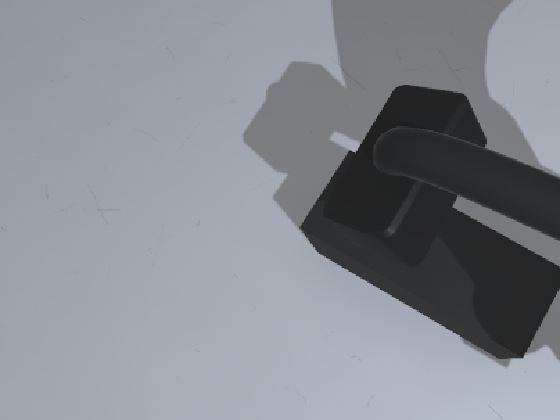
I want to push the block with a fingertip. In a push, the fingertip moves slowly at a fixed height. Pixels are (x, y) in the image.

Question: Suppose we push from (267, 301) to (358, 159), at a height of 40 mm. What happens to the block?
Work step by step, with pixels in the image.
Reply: In the image, it goes mostly up.
The center of mass is at (429, 261). Projected to the push's height, it's at (430, 257).
The push's line passes left of the center of mass.
Pushing up, left of the center of mass, turns it clockwise.
Answer: It slides, and turns clockwise by about 40° (seen from above).
